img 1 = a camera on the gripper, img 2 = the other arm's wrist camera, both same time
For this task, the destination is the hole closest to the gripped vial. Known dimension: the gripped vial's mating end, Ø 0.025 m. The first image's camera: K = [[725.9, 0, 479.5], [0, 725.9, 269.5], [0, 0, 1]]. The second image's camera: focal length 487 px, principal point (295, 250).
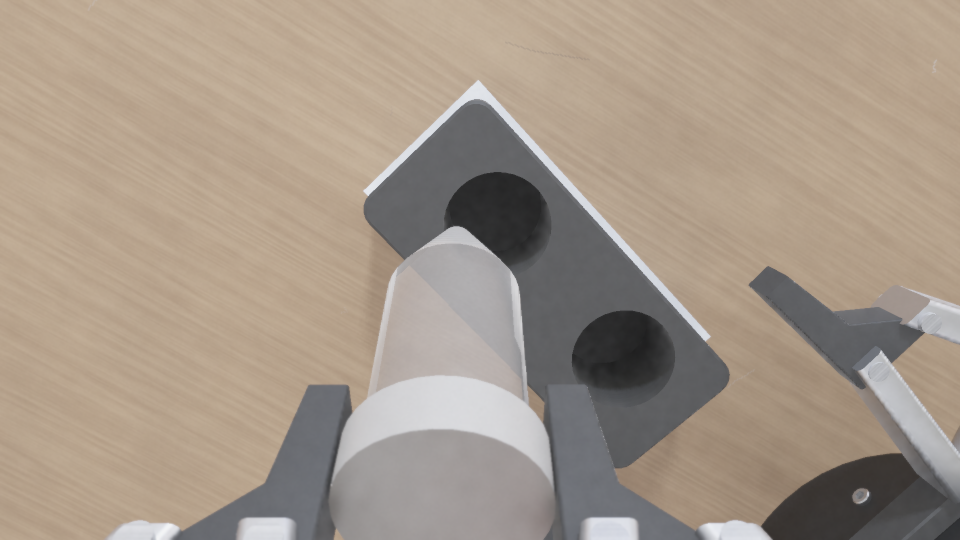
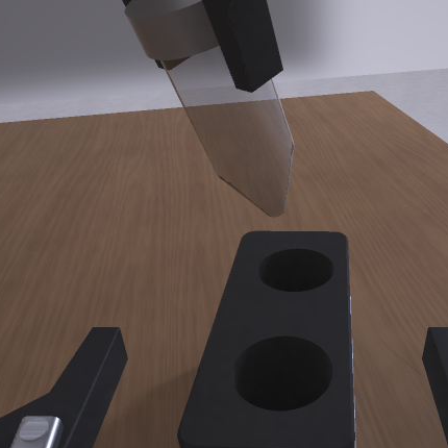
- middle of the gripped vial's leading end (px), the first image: (456, 239)
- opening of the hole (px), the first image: (497, 226)
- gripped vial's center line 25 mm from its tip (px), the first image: (453, 308)
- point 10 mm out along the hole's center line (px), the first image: (498, 234)
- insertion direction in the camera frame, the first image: [0.00, -0.24, 0.97]
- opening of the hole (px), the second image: (295, 268)
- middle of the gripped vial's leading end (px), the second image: (276, 210)
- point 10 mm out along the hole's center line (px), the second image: (294, 243)
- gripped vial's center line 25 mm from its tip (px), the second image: (251, 148)
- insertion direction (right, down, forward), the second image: [0.03, 0.85, 0.53]
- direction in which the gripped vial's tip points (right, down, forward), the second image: [0.27, 0.67, 0.69]
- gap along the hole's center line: 18.5 mm
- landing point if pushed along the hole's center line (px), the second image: (279, 257)
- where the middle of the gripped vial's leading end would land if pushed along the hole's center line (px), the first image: (459, 223)
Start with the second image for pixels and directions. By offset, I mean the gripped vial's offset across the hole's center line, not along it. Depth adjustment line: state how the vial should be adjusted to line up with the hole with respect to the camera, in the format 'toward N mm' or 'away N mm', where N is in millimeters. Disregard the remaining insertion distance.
toward 7.3 mm
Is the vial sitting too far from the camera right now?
Yes
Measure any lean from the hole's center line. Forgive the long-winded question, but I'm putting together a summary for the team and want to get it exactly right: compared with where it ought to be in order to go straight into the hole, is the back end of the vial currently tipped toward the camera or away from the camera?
Toward
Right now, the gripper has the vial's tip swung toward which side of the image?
Right
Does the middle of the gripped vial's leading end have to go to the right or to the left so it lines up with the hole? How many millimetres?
right, 5.5 mm
